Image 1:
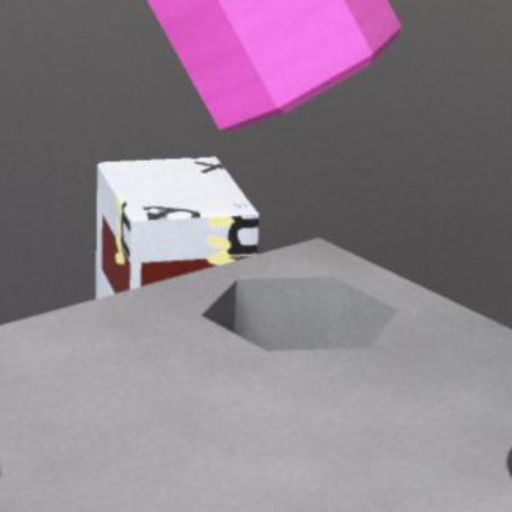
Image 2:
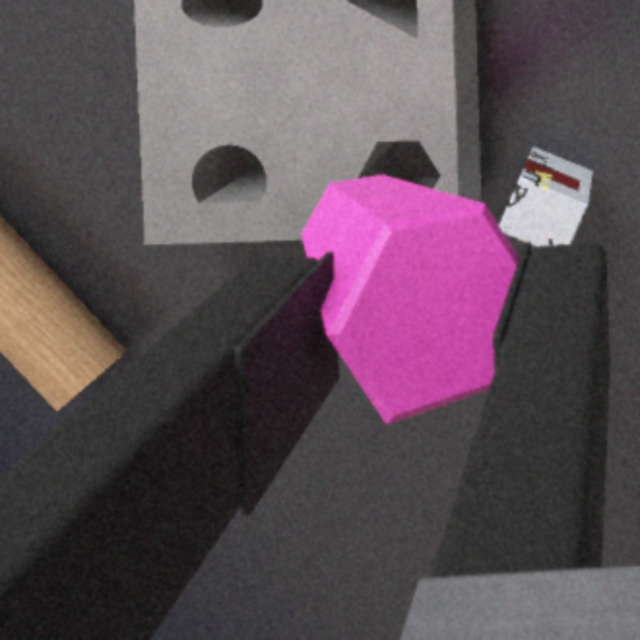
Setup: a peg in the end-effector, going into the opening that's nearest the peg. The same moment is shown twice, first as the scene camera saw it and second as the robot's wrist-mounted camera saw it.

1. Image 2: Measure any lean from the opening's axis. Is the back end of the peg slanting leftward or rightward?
It slants rightward.
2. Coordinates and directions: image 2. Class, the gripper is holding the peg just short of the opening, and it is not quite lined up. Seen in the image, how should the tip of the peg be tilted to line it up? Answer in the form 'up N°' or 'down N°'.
up 17°
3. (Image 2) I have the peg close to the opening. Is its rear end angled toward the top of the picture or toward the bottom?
Top
